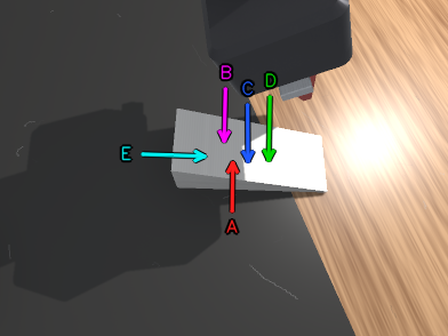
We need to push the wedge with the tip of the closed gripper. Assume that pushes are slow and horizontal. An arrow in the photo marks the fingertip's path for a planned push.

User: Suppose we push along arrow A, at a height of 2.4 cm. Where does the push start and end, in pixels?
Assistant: From (232, 211) to (232, 162)

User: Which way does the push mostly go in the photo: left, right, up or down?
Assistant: up

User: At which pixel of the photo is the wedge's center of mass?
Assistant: (231, 154)

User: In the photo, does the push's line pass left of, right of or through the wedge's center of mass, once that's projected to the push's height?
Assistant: Through it

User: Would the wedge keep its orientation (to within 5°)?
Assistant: Yes
